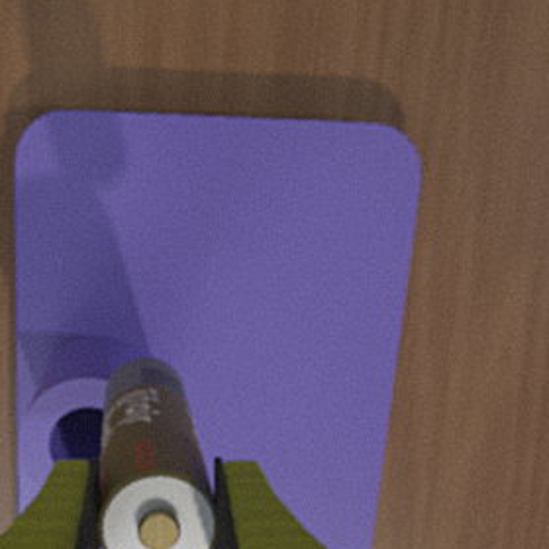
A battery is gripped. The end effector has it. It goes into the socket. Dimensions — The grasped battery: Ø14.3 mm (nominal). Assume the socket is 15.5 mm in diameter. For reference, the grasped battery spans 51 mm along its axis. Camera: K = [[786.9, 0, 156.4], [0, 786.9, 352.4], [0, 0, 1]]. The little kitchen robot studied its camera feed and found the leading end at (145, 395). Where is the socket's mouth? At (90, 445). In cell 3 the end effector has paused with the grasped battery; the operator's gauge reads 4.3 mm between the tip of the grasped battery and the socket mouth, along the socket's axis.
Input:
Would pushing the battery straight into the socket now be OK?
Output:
No. Swing the battery's back end 2.3 degrees left and 2.3 degrees away from the camera, pivoting on its leading end. Shift the battery 9 mm left and 13 mm away from the camera. Then push it straight in.

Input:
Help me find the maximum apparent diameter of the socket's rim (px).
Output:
83

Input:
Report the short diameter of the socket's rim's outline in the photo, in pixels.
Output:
76

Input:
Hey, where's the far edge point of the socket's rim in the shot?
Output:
(85, 483)

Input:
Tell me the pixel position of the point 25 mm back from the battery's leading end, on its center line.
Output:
(150, 447)

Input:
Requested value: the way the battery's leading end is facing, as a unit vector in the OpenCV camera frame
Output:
[-0.05, -0.26, 0.97]

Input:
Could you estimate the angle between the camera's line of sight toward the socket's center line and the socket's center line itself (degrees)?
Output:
24.0

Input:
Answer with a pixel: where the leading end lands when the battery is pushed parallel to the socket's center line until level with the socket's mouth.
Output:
(145, 387)

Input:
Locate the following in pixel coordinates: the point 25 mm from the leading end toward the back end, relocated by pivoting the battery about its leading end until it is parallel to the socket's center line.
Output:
(142, 453)
